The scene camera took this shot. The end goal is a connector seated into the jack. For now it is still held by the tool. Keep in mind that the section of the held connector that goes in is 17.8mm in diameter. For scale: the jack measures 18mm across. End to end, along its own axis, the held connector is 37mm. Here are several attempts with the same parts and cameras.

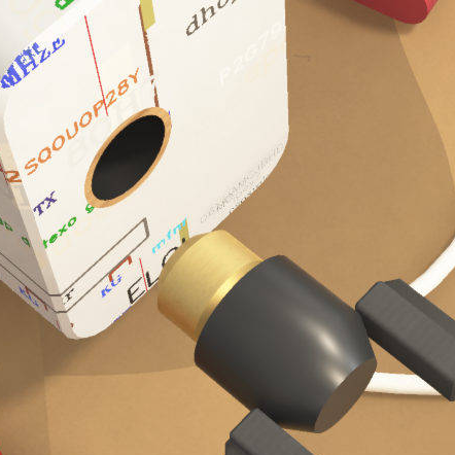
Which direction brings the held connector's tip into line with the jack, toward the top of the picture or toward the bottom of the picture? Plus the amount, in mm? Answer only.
8.3 mm up
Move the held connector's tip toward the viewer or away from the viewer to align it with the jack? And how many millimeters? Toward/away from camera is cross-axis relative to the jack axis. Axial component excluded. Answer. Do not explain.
0.6 mm away
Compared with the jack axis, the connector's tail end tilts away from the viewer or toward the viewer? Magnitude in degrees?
0°

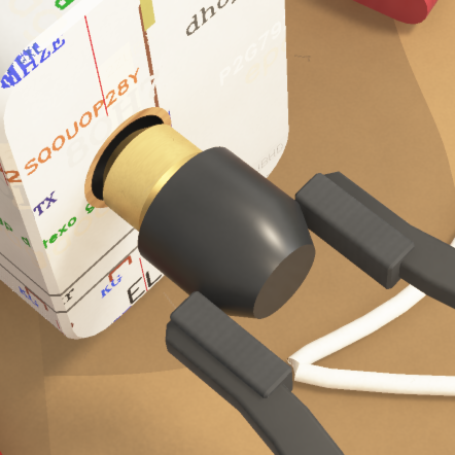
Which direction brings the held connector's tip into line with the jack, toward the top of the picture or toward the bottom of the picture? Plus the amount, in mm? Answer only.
0.0 mm
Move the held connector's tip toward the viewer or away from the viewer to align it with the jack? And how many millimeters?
0.0 mm
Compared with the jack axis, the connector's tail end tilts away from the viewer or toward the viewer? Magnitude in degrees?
0°

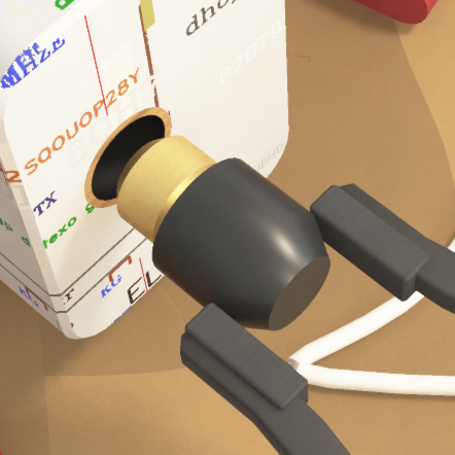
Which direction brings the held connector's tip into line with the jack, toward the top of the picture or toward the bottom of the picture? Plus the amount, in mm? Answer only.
0.0 mm
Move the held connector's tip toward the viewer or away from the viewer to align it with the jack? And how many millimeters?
0.0 mm
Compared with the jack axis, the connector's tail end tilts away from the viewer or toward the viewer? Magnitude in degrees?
0°

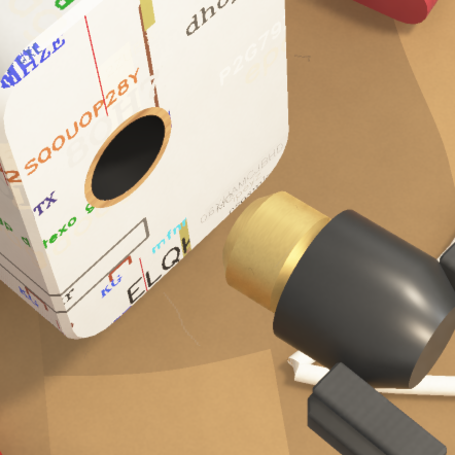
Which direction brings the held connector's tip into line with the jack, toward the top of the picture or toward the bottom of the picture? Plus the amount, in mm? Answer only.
2.5 mm down
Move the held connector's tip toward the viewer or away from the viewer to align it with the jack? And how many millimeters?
8.4 mm away
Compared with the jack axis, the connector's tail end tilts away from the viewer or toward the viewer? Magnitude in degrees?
2° away

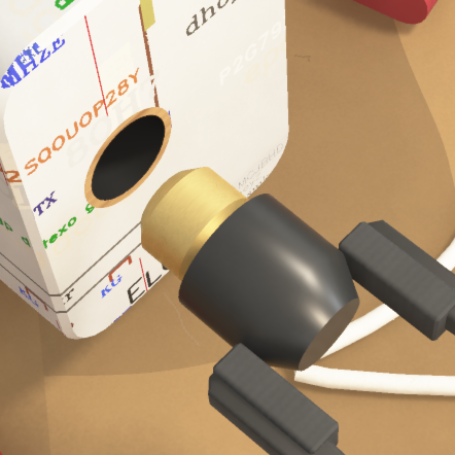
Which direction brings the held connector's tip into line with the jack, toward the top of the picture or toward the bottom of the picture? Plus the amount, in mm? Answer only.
1.5 mm up
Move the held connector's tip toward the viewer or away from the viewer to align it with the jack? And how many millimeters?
3.5 mm away
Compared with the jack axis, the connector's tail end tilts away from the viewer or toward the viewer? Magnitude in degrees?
5° away
